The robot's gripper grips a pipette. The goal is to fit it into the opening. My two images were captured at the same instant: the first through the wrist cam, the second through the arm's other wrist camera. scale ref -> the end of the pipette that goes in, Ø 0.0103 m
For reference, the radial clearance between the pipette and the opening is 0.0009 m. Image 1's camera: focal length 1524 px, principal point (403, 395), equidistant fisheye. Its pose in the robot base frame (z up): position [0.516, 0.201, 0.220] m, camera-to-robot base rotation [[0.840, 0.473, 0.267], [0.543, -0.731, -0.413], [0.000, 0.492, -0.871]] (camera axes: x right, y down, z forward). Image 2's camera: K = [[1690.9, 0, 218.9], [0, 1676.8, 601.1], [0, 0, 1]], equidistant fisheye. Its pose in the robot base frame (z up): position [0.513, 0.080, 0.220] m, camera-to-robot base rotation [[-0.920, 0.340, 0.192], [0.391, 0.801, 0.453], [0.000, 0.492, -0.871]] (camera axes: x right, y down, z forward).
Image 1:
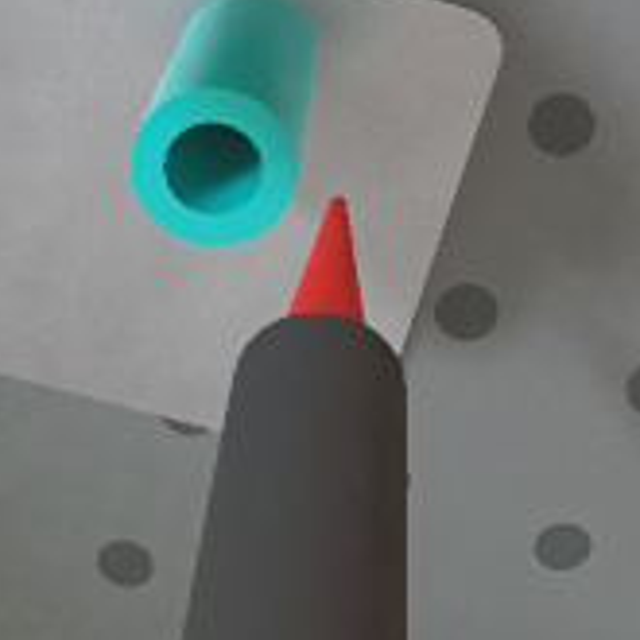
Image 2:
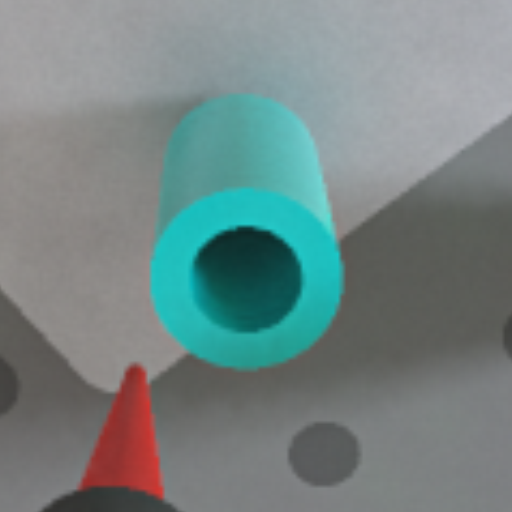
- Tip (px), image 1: (338, 204)
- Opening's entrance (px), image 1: (213, 169)
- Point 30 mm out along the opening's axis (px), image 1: (180, 274)
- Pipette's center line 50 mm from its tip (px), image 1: (316, 414)
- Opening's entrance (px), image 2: (246, 280)
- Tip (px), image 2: (135, 372)
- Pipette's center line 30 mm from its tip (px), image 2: (121, 492)
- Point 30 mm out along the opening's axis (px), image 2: (251, 385)
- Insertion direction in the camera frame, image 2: [0.00, -0.49, 0.87]
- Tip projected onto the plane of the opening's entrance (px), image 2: (136, 368)
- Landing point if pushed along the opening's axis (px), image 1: (338, 199)
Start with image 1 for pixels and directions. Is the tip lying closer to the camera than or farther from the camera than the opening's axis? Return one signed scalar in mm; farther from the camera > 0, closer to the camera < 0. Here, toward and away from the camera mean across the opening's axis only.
0.7
